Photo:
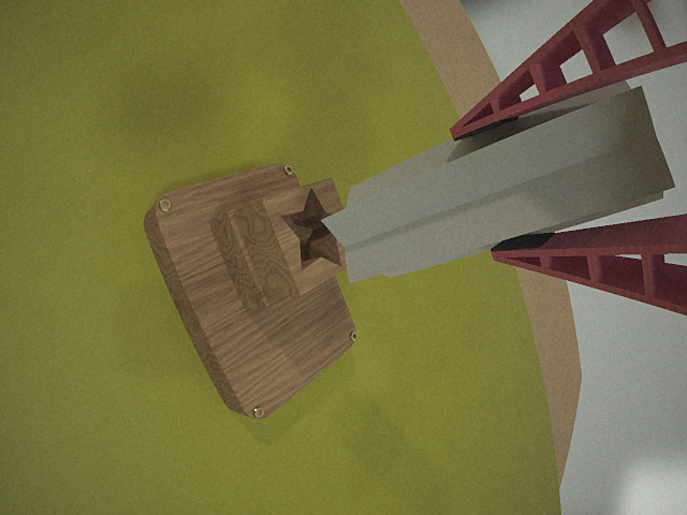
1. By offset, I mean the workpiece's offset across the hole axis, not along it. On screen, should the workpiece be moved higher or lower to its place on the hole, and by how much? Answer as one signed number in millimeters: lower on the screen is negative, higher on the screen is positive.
+7.2 mm
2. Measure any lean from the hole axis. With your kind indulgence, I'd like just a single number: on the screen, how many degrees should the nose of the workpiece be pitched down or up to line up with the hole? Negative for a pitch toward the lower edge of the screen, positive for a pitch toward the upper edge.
+4°
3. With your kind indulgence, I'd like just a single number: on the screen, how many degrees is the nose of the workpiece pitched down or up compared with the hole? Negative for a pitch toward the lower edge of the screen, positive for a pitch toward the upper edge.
-4°
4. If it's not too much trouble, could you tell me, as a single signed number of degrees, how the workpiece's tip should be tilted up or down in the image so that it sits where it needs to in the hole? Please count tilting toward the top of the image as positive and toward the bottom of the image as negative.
+4°
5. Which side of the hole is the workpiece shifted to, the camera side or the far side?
The camera side, 5.9 mm.
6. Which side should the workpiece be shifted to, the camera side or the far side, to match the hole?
The far side, 5.9 mm.
